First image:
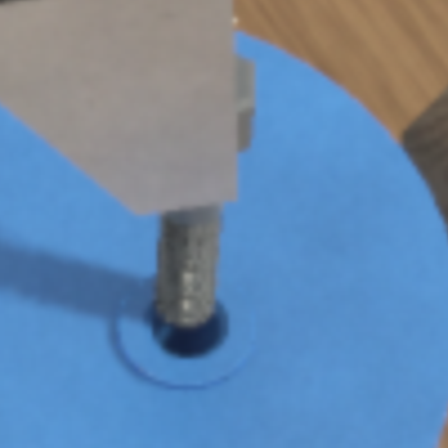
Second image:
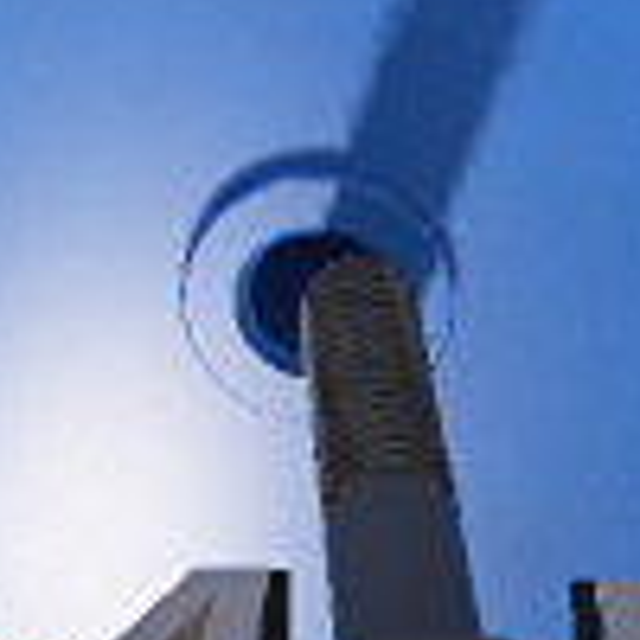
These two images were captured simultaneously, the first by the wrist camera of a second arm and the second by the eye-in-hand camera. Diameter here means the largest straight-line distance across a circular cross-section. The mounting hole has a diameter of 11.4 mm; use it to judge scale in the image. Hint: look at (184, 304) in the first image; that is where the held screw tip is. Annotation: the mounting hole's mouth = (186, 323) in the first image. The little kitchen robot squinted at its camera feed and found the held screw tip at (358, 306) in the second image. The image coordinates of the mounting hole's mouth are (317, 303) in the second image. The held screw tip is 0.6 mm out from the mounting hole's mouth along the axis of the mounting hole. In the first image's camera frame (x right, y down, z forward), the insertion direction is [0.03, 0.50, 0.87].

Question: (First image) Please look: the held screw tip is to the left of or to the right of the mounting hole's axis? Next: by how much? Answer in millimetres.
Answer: 0 mm
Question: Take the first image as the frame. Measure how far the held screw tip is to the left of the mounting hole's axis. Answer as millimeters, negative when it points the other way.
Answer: 0
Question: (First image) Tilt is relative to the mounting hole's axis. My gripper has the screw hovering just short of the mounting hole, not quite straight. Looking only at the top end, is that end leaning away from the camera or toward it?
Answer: Away from the camera.
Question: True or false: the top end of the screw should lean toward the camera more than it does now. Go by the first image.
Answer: True
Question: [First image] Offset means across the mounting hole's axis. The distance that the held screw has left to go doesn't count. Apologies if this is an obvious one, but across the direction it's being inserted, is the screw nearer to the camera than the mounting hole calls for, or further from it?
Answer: further
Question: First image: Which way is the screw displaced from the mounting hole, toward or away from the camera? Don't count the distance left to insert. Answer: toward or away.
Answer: away
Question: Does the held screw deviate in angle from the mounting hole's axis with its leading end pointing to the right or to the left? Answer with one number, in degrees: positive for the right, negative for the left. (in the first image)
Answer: -2
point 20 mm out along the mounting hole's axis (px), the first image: (188, 254)
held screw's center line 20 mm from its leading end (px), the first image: (190, 224)
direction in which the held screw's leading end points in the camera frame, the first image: [-0.01, 0.58, 0.82]
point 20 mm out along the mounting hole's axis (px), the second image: (312, 466)
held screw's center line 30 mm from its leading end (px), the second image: (400, 584)
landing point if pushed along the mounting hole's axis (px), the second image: (358, 302)
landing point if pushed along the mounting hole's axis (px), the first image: (184, 306)
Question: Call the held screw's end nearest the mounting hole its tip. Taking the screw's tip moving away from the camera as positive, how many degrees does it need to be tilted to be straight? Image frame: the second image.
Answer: 2°
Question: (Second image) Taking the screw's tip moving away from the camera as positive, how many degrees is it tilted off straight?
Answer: -2°
